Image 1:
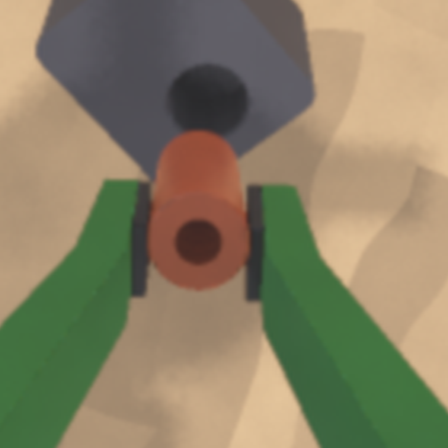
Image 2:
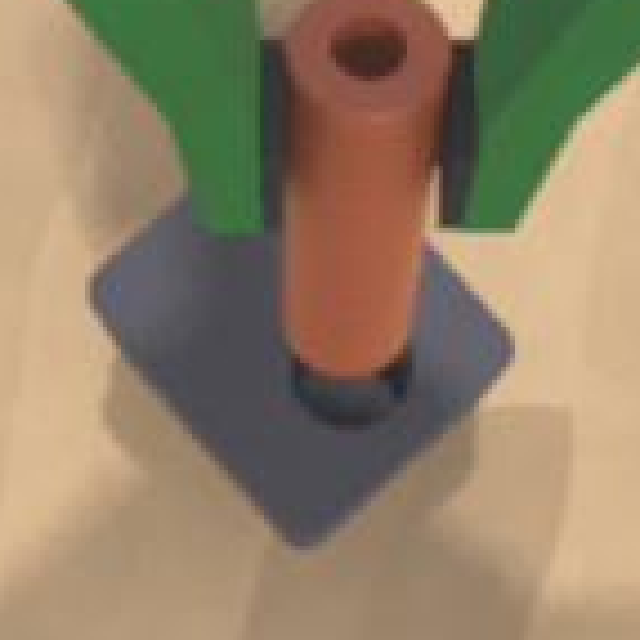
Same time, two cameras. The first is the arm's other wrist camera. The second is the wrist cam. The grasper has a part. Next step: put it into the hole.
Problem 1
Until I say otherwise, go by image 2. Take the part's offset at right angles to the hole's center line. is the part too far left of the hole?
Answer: yes
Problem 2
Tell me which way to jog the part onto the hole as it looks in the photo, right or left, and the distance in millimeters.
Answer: Right, 1.4 millimeters
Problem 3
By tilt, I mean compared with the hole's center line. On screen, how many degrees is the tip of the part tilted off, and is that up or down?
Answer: 17°, down
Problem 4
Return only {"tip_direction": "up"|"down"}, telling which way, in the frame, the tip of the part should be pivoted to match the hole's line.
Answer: {"tip_direction": "up"}
